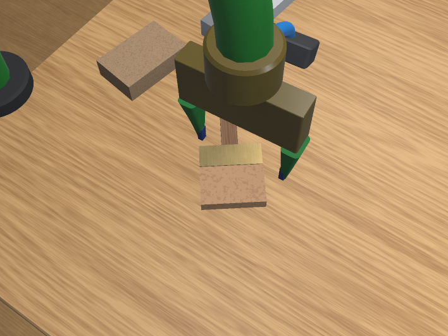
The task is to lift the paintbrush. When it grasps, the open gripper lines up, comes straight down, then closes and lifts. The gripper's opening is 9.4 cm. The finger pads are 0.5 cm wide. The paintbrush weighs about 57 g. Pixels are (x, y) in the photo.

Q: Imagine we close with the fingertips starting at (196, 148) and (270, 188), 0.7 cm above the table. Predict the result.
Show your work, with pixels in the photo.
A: Way in: clear.
The fingers overlap it by 0.6 cm from their tips.
Width at the pads: 8.5 cm
Once gripped, the pads press on it about 15° from head-on.
Weight: about 57 g
Center of mass: (230, 150), 2.1 cm horizontally from the middle of where it's gripped
The pads can hold that.
Answer: It's held firmly, and lifts cleanly.
